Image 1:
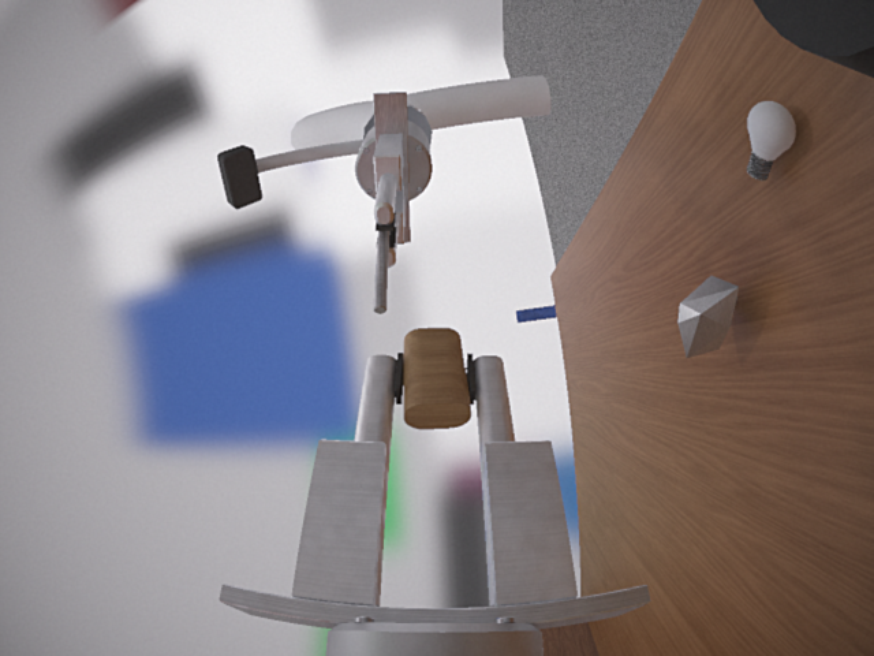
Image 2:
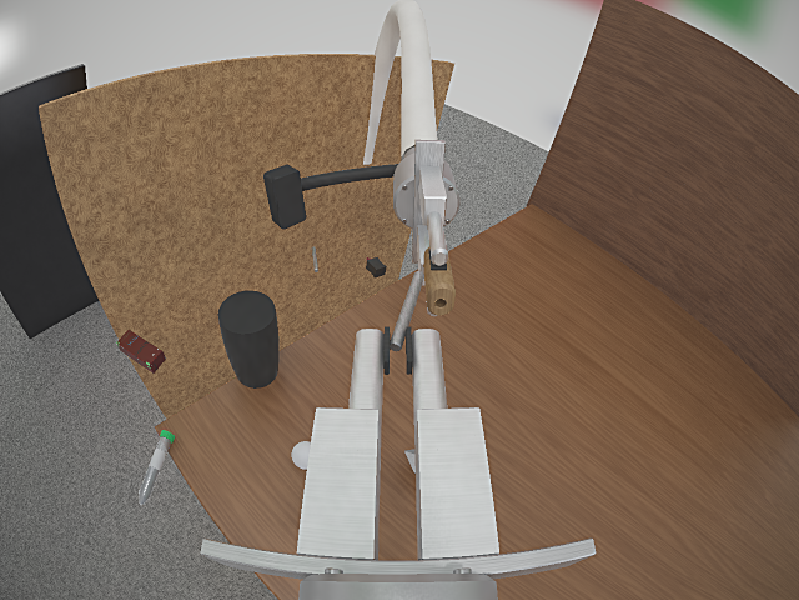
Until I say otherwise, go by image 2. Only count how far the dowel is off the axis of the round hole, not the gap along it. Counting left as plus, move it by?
-11 mm

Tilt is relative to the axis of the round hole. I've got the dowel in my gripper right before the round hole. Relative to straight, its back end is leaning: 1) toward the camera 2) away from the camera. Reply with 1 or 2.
1

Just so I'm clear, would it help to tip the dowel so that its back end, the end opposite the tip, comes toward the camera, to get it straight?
No

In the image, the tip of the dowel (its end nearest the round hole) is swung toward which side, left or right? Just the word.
right

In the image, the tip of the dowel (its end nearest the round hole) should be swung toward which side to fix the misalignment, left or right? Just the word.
left

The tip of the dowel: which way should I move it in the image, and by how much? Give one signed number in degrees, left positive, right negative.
14°

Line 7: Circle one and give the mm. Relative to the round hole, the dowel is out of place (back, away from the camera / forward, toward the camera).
Forward, toward the camera, 26 mm
